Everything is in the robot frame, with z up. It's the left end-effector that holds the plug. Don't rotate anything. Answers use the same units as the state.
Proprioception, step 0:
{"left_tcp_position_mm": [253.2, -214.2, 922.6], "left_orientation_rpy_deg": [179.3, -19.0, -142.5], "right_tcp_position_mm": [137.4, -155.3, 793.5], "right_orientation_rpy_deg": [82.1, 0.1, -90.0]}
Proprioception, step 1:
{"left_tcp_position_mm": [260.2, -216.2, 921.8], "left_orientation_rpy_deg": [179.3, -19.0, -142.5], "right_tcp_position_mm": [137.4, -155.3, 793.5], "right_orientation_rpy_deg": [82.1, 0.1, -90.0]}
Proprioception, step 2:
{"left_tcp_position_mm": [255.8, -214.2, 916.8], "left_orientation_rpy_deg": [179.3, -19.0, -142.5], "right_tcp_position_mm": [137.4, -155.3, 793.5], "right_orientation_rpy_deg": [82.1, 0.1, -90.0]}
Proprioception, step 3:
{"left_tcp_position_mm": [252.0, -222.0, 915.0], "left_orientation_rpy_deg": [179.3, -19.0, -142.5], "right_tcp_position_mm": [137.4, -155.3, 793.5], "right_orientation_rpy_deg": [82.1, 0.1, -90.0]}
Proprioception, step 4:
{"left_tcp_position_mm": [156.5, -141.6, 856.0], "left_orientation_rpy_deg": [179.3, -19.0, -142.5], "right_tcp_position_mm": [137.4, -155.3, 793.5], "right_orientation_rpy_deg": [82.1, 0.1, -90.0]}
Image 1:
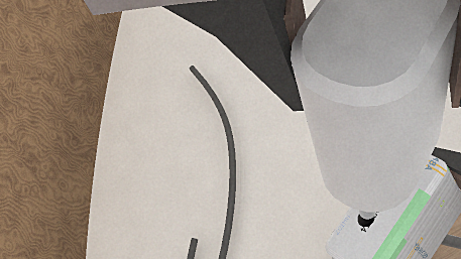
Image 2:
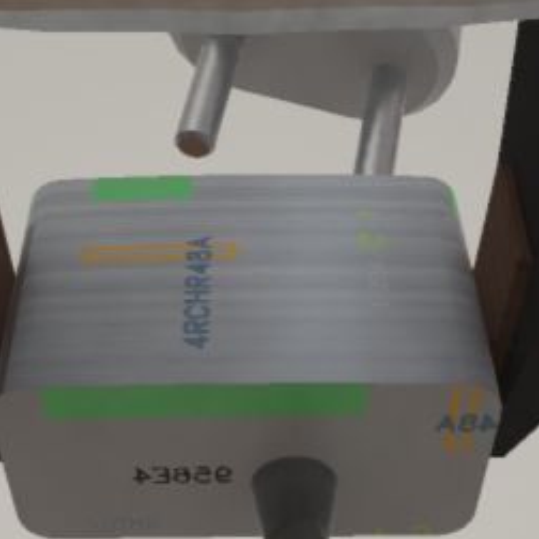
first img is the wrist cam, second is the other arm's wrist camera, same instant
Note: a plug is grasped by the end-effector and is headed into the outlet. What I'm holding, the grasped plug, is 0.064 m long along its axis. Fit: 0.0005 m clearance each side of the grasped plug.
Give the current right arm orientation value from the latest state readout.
[82.1, 0.1, -90.0]

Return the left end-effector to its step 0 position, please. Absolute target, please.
[253.2, -214.2, 922.6]

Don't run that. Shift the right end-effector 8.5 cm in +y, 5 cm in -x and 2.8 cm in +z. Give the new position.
[87.4, -70.3, 821.5]
